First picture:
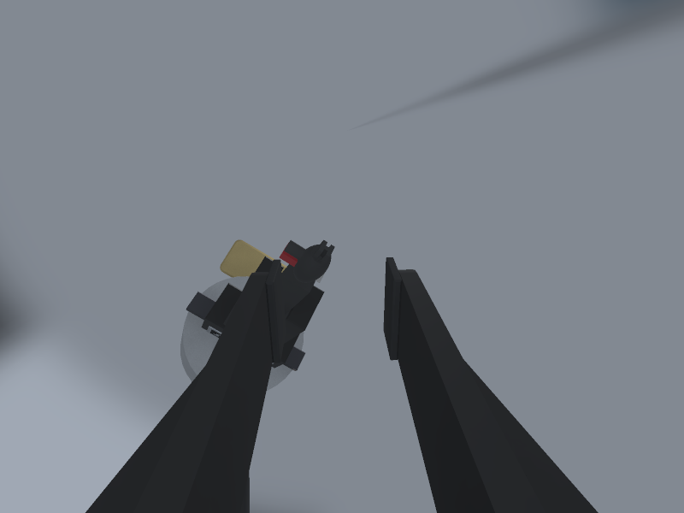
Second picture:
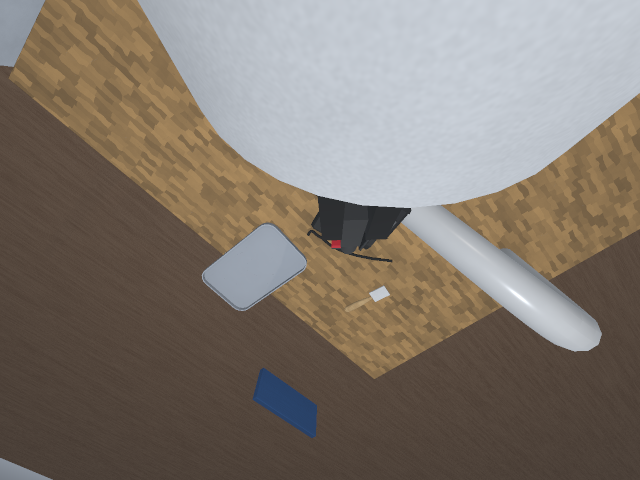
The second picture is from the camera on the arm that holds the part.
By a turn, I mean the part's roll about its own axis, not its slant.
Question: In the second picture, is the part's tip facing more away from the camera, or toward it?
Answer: Away
